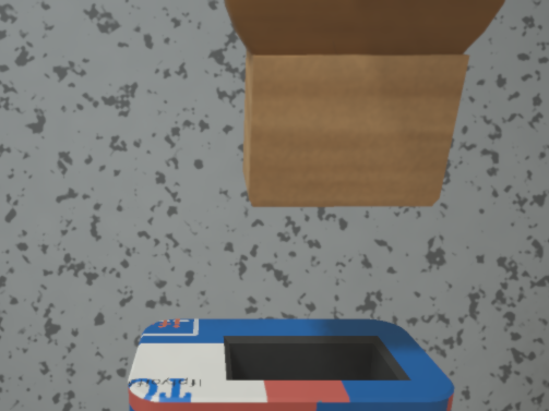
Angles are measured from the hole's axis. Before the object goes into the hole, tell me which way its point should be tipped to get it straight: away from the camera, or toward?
Toward
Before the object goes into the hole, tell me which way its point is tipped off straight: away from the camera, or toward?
Away
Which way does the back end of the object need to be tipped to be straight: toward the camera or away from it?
The back end needs to be tipped away from the camera.
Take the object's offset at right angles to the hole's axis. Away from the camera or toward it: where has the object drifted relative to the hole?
Toward it
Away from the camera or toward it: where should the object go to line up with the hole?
Away from it
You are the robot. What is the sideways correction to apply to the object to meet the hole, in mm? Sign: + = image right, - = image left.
-1.8 mm
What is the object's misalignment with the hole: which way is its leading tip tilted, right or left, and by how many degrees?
Left, 2 degrees
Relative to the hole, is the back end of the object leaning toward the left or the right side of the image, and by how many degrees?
Toward the right side, 2 degrees
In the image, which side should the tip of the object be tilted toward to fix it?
Right
